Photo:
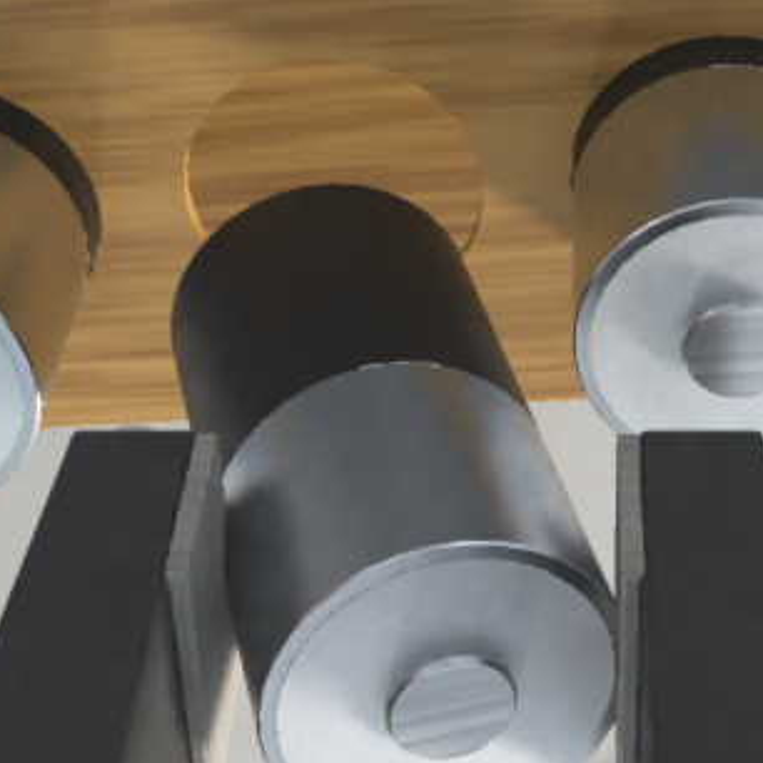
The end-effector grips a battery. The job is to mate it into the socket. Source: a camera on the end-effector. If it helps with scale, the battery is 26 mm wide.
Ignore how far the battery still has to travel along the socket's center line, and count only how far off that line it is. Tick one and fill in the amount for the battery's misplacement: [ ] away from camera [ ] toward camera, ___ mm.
Away from camera, 5.6 mm
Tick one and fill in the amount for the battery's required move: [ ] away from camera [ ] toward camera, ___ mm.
Toward camera, 5.6 mm
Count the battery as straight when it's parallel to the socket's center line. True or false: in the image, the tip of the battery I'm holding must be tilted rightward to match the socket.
True
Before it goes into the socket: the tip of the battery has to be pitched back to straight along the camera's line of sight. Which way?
Toward the lens
